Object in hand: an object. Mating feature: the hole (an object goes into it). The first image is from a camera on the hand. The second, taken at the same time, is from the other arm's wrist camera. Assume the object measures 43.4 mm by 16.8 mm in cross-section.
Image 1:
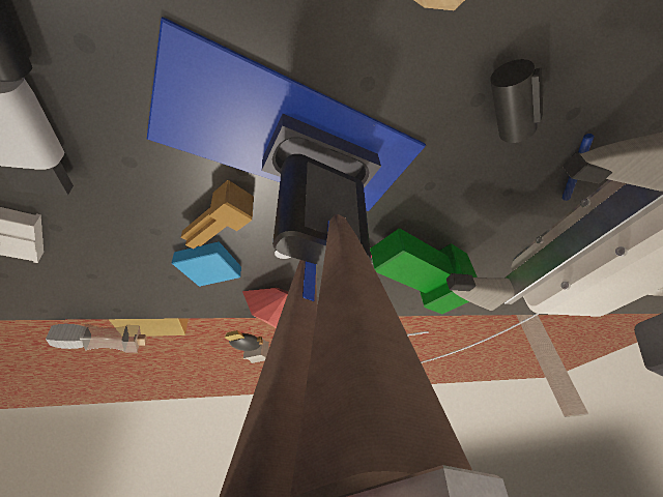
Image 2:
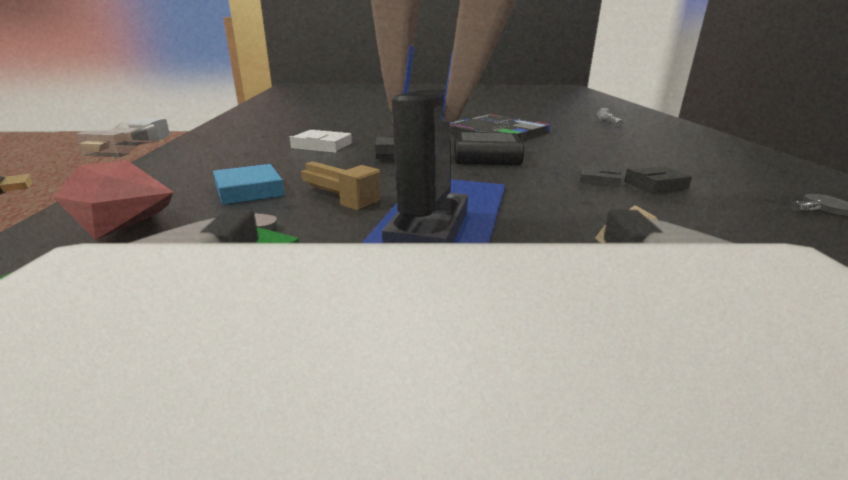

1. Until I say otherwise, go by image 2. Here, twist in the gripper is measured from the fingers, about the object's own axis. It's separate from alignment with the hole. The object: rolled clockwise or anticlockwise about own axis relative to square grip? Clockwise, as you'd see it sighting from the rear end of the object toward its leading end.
anticlockwise
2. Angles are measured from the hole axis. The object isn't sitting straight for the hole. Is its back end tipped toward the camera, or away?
Away
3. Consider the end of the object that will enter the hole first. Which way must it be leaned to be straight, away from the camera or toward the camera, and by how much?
Away from the camera, 4°
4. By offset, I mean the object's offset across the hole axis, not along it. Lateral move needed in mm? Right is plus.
1.7 mm
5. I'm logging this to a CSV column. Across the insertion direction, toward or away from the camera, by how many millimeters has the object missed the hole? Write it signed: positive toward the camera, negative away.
0.8
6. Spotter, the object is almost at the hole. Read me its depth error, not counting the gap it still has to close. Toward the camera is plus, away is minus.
+0.8 mm
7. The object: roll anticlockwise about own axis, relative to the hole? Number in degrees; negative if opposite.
-1
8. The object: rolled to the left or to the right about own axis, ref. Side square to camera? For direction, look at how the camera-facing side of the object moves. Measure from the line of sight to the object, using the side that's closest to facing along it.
left
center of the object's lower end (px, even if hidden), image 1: (323, 176)
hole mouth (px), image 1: (322, 168)
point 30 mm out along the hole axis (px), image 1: (327, 211)
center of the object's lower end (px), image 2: (425, 202)
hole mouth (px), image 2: (429, 210)
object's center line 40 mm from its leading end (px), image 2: (423, 113)
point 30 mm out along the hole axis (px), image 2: (430, 147)
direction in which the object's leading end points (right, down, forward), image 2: [0.02, 0.93, 0.37]
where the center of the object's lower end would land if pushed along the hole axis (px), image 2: (425, 211)
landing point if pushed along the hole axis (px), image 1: (323, 171)
